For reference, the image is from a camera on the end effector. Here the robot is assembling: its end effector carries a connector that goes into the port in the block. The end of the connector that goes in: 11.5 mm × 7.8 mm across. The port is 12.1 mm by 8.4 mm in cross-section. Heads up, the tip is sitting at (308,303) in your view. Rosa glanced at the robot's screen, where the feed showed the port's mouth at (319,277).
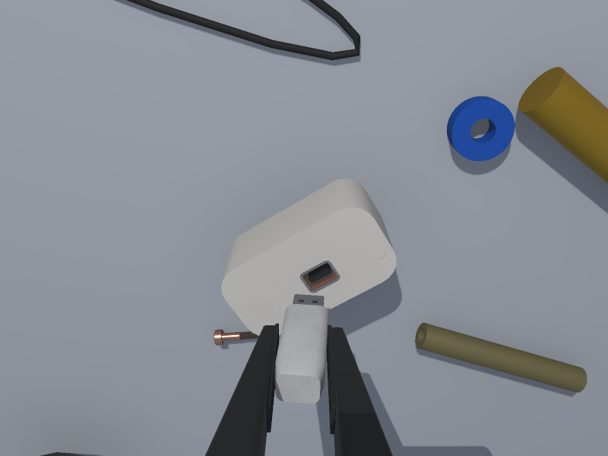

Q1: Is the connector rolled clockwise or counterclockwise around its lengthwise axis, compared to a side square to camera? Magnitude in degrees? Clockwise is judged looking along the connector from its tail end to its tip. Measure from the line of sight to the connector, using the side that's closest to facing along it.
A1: 5 deg counterclockwise
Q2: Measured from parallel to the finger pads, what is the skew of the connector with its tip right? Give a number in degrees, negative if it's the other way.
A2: 4
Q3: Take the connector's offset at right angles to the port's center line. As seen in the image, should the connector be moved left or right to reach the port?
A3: Right
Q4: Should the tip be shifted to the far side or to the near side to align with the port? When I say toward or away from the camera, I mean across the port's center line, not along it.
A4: Near side
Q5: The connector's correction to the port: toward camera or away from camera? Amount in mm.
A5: Toward camera, 5.0 mm.
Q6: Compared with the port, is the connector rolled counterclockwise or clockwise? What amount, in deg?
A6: 33 deg clockwise
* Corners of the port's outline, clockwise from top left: (301,276), (327,262), (338,277), (312,291)
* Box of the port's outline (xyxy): [301, 262, 338, 291]
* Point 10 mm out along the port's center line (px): (320,289)
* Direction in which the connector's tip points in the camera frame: [0.09, -0.41, 0.91]
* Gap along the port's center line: 0.0113 m
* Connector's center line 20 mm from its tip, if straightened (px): (309,334)
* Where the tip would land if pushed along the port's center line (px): (308,288)
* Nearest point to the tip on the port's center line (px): (320,291)
